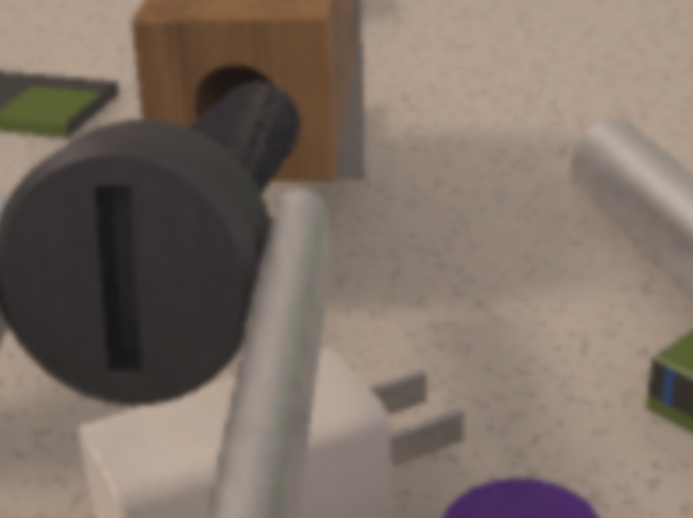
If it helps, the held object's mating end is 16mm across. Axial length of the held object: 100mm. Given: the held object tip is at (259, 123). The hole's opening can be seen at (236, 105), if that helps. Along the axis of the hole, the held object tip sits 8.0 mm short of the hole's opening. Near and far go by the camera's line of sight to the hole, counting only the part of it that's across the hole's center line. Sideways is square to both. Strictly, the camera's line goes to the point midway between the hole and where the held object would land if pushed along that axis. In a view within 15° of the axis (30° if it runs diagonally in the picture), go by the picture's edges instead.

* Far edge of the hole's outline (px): (224, 142)
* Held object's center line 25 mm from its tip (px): (236, 149)
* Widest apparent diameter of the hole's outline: 88 px
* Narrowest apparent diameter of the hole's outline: 79 px
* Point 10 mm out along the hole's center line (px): (229, 127)
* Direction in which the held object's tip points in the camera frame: [0.02, -0.25, 0.97]
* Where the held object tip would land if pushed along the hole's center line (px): (265, 106)
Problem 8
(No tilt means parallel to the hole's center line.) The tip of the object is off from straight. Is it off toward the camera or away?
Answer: away
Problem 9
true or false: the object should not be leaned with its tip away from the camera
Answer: true
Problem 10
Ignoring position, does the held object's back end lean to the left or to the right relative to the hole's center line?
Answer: Left
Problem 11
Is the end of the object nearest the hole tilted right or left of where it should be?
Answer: right
